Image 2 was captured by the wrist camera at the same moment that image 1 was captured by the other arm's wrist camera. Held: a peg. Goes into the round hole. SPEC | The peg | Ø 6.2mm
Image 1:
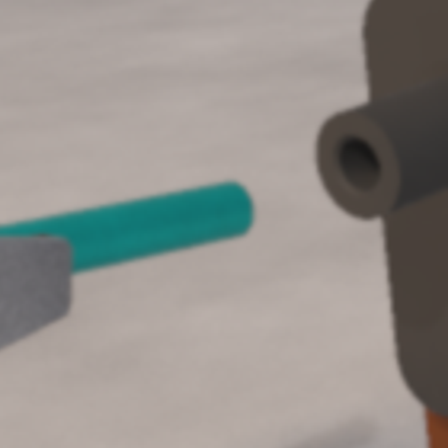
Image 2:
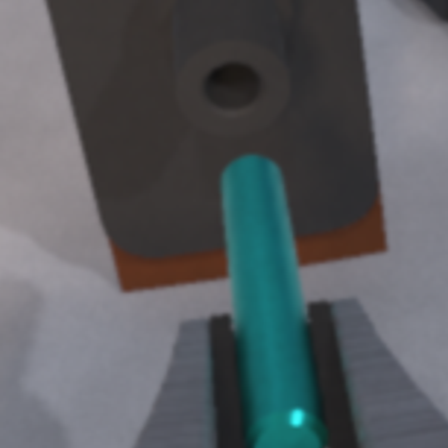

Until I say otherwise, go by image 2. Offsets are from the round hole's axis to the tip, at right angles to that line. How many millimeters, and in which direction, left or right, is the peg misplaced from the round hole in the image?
0.8 mm, right
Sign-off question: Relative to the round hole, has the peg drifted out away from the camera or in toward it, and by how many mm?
In toward the camera, 0.7 mm
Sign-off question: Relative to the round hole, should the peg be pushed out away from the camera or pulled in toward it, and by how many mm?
Out away from the camera, 0.7 mm
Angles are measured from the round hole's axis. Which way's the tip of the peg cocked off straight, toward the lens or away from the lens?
Away
